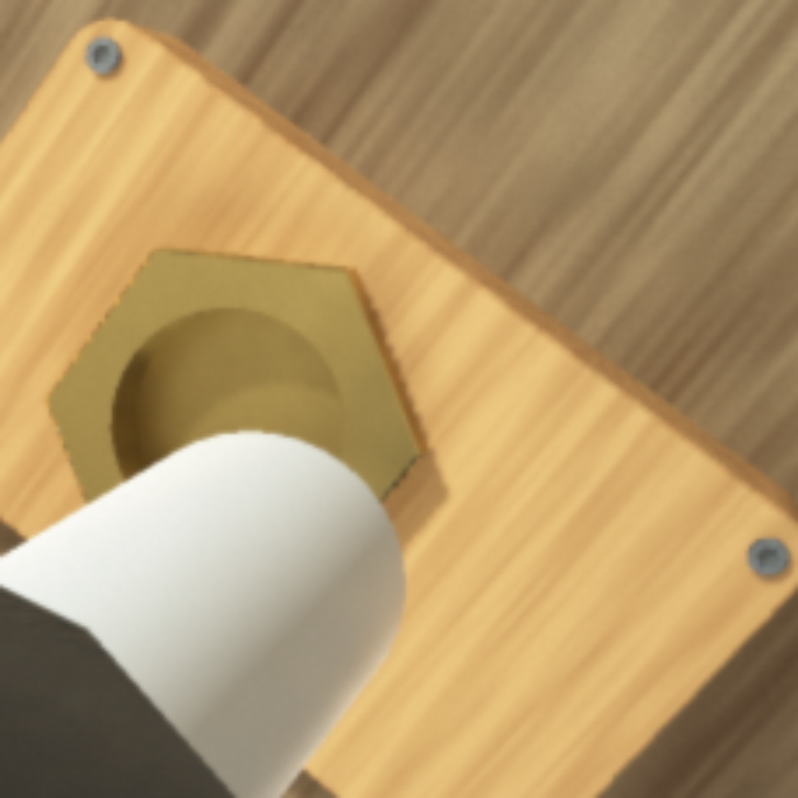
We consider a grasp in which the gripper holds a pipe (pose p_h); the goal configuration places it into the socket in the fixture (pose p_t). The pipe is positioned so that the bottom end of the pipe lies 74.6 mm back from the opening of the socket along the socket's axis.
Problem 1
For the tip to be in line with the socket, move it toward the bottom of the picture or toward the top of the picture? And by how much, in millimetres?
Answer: Up, 6.7 mm

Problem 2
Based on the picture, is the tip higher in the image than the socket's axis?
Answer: No

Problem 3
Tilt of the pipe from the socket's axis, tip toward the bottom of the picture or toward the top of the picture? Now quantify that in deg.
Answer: Up, 4°

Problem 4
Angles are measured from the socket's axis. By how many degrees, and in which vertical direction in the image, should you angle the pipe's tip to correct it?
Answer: 4° down

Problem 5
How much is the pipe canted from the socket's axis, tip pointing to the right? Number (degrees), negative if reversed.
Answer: 3

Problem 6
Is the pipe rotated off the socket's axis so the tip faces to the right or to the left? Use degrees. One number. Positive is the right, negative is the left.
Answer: 3

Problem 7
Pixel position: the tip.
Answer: (254, 579)

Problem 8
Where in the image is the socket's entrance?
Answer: (225, 426)

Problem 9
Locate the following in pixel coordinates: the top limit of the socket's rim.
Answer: (229, 307)

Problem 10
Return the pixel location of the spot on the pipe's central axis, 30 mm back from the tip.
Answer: (160, 663)

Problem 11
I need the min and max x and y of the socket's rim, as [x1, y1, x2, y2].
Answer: [111, 307, 344, 543]

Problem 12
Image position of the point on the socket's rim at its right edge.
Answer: (344, 431)

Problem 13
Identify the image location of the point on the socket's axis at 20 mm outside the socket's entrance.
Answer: (188, 442)

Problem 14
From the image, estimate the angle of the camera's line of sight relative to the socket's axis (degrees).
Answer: 14°

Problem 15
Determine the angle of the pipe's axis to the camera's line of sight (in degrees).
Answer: 21°

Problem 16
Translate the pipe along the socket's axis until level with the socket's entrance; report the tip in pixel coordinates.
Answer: (376, 483)

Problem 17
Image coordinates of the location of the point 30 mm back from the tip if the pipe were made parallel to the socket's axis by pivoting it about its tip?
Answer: (177, 640)
